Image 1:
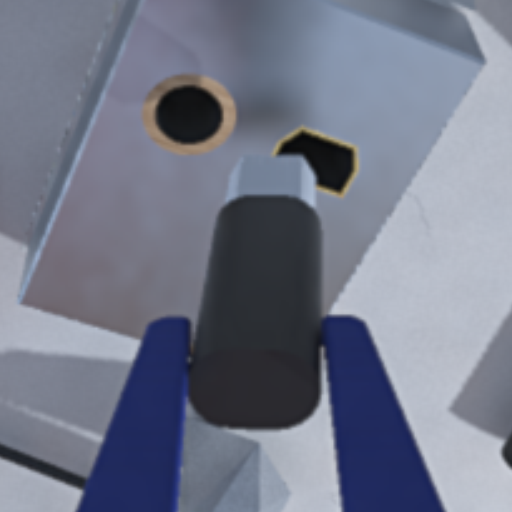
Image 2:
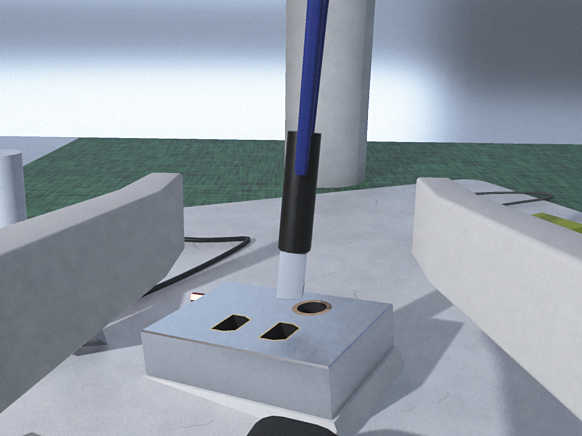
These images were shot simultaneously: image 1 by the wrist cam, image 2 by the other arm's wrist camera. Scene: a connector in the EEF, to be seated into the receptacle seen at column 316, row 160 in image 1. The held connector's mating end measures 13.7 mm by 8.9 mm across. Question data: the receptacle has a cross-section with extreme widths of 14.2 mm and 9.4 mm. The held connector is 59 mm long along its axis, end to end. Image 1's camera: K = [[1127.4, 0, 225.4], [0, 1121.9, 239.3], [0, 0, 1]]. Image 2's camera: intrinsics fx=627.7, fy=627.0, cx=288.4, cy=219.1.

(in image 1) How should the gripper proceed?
Tilt the connector's rear end 4° to the right and 9° further from the camera, pivoting on its tip. Twist it 24° clockwise, as seen from its rear end. Move the connector 7.7 mm to the right and 4.4 mm further from the camera. Then slide it straight in.
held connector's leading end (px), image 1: (272, 180)
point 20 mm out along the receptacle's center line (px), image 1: (327, 227)
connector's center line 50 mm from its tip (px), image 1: (257, 349)
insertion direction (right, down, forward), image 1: [-0.02, -0.59, 0.81]
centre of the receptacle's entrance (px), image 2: (281, 331)
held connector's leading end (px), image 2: (290, 294)
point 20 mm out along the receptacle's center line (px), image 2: (276, 278)
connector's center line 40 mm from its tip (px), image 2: (300, 185)
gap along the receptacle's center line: 10.9 mm
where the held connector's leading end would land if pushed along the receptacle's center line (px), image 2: (292, 322)
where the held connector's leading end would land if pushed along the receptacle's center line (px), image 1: (269, 145)
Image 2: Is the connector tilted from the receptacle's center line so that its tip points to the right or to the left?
left
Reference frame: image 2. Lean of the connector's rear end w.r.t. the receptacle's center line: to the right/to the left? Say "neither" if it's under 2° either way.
right
